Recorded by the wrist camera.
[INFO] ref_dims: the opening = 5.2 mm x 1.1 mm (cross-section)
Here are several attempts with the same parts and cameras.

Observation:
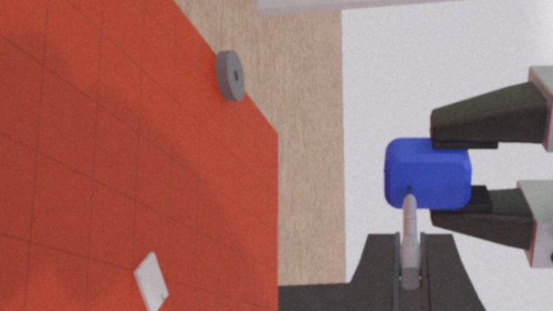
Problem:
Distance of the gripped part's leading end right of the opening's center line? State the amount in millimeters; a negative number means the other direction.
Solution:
0.0
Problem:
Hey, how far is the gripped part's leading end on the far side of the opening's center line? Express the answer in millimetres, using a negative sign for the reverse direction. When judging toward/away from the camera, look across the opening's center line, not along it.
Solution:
0.0
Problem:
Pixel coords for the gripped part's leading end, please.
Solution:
(409, 193)
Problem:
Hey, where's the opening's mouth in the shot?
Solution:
(409, 193)
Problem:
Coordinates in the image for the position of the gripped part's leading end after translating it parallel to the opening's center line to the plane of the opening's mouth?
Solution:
(409, 193)
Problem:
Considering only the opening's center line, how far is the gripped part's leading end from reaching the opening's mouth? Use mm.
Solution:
0.2 mm

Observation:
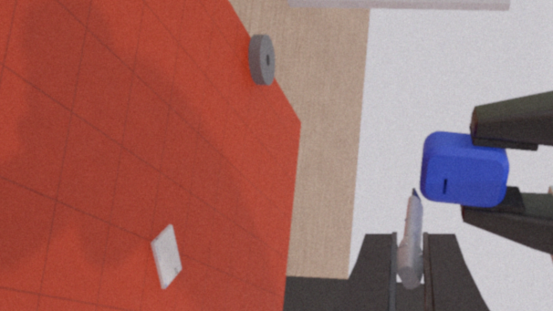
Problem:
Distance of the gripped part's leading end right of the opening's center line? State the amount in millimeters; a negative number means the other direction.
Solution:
-8.5
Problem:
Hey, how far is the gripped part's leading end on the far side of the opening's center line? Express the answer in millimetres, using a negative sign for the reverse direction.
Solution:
+2.0
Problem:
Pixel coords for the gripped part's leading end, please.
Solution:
(416, 194)
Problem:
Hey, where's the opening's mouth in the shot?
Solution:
(445, 186)
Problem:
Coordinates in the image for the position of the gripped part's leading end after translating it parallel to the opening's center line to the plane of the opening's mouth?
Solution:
(417, 191)
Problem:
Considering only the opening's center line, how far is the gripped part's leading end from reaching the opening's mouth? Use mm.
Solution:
2.3 mm

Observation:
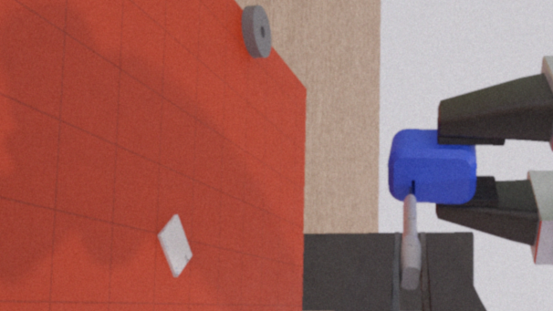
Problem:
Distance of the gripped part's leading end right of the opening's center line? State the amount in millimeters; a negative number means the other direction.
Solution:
-0.9
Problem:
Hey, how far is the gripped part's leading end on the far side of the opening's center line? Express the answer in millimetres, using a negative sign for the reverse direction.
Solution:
+1.9
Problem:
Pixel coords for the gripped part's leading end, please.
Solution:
(409, 193)
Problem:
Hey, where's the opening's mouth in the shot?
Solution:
(413, 187)
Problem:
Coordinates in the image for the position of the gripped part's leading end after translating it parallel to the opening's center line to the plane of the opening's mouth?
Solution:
(409, 192)
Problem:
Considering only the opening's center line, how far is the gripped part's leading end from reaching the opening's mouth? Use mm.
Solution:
0.6 mm
